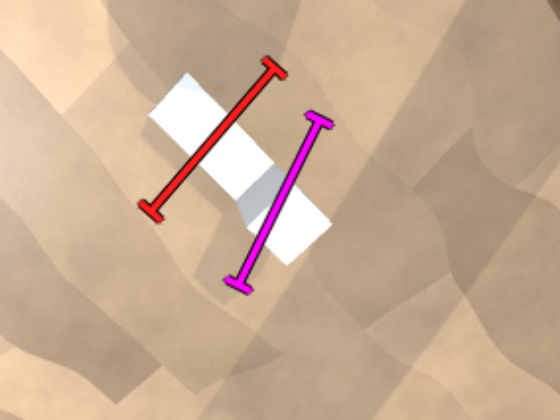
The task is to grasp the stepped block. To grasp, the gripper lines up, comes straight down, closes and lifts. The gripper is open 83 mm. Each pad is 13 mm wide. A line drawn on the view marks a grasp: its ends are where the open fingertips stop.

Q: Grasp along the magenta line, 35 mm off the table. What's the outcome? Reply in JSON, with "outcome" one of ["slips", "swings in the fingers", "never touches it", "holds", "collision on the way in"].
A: {"outcome": "holds"}
